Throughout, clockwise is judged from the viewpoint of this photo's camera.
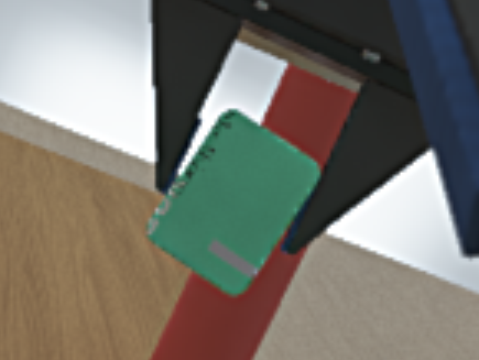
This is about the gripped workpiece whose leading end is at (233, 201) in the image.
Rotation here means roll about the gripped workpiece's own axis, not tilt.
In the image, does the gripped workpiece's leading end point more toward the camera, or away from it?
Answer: Toward
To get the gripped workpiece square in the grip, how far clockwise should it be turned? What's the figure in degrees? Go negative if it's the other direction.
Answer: -8
